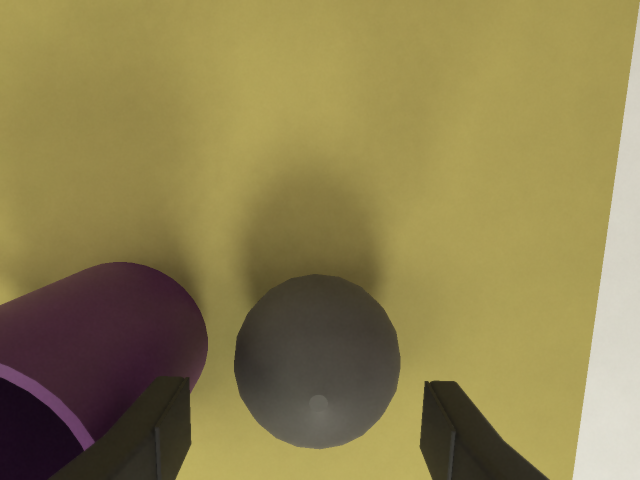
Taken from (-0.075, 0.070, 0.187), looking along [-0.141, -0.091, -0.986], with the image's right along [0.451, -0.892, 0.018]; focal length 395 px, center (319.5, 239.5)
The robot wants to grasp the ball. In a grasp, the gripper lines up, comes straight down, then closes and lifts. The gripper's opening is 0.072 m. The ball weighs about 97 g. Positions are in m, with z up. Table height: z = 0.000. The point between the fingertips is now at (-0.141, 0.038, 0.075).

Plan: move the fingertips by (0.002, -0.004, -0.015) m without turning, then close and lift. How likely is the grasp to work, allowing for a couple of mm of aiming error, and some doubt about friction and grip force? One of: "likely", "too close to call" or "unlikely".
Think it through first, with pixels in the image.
Open fingertips: (216, 384) and (421, 388)
Their height above the table: 0.060 m
Way in: clear.
The fingers overlap it by 0.008 m from their tips.
They meet a corner or a slope.
That's too steep for friction to hold.
Answer: unlikely
